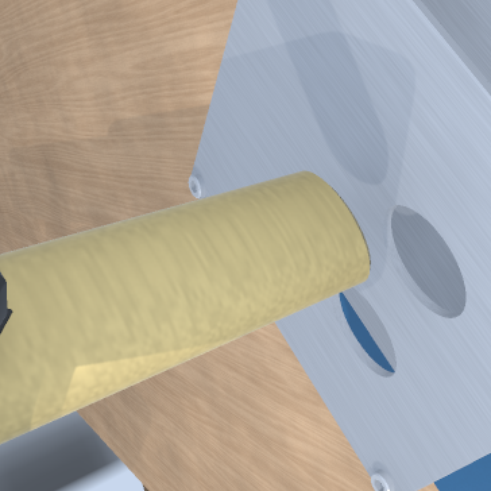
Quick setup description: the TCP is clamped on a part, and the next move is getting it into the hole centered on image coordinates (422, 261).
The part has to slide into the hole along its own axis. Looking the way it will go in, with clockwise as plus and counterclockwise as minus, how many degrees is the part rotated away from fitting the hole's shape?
-3°

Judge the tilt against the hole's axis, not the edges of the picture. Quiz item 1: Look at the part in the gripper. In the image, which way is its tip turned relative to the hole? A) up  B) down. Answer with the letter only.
A

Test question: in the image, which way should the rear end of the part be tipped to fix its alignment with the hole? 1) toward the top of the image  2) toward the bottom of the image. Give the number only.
1

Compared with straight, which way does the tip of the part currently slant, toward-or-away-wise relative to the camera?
Toward the camera

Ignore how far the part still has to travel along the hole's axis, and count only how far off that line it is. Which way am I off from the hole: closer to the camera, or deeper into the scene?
Deeper into the scene.

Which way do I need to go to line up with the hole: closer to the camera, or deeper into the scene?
Closer to the camera.

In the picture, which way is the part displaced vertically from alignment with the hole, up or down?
Up

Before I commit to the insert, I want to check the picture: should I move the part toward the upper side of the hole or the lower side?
Move it toward the lower side in the picture.

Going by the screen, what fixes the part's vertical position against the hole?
Bring it lower
